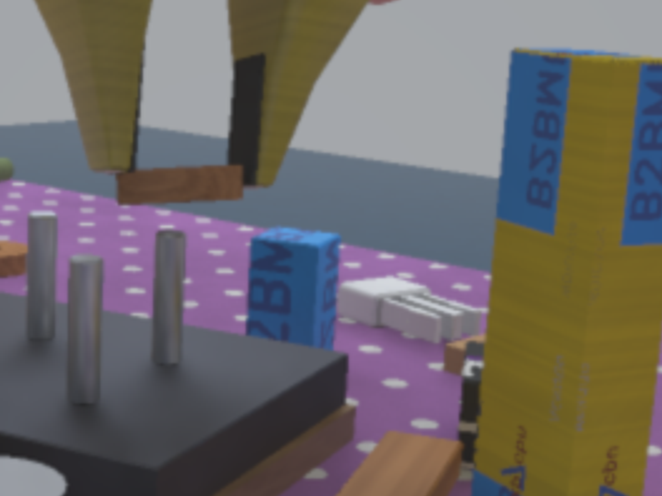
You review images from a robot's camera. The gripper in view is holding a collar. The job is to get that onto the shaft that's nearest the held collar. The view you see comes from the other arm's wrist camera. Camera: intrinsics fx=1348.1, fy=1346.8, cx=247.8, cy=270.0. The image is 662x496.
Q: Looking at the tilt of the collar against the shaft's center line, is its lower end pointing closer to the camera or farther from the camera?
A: Closer
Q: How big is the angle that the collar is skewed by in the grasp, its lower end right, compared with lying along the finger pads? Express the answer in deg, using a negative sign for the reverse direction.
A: 8
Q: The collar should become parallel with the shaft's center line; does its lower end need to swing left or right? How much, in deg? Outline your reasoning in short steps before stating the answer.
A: Lower end at (180, 202)
10 mm back along its center line: (177, 155)
If it were straight, that would be at (182, 155)
The difference has a component of 4.4 px left
At about 4.79 px/mm, that's 4.4 / 4.79 = 0.9 mm
Its upper end leans asin(0.9 / 10) = 5° that way, so its lower end points right
Answer: Left, 5°
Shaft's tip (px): (171, 232)
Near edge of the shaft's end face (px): (170, 234)
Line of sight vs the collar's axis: 90°
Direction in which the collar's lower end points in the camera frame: [0.05, 1.00, 0.05]
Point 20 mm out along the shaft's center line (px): (174, 134)
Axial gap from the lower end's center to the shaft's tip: 4.7 mm
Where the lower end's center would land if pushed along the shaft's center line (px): (179, 224)
